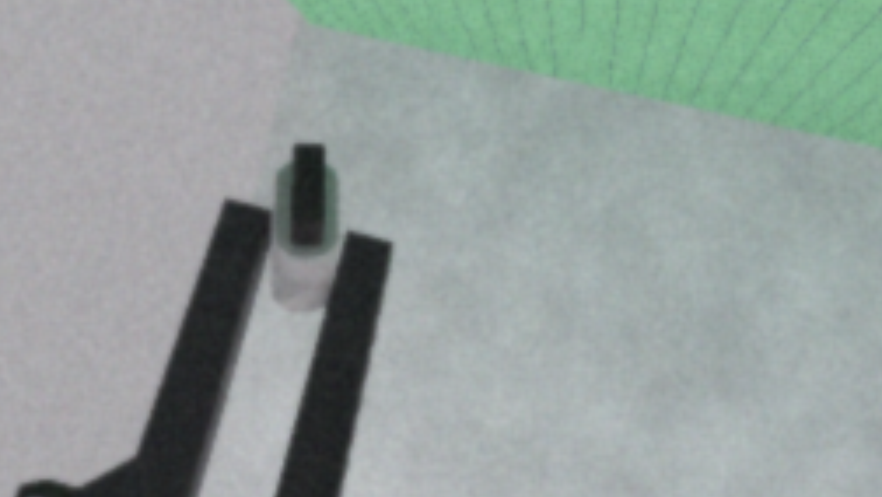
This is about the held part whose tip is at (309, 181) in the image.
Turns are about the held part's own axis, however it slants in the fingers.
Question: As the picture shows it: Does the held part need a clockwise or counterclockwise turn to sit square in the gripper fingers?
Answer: Clockwise
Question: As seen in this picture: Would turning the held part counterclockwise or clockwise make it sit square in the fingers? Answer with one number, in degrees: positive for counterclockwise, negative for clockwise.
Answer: -16.0
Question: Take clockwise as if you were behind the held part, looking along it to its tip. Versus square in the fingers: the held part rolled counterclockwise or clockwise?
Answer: Clockwise
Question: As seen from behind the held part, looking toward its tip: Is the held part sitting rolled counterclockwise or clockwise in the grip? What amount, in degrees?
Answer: Clockwise, 16.0 degrees
